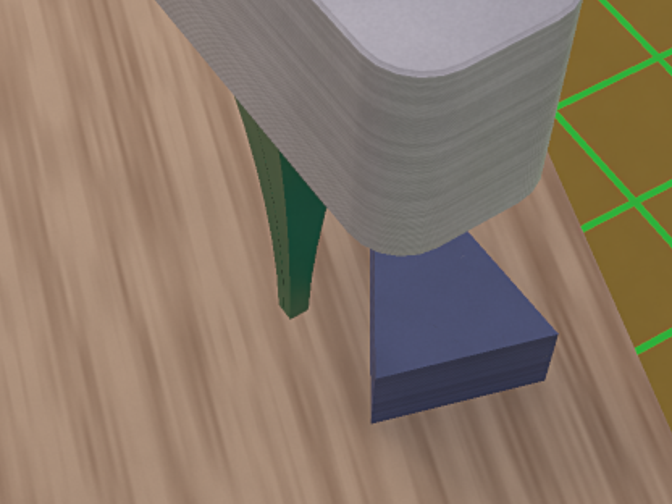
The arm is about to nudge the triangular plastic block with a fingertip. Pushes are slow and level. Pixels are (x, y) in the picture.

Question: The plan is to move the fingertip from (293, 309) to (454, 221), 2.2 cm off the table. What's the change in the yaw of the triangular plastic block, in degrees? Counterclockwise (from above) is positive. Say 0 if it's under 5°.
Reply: -37
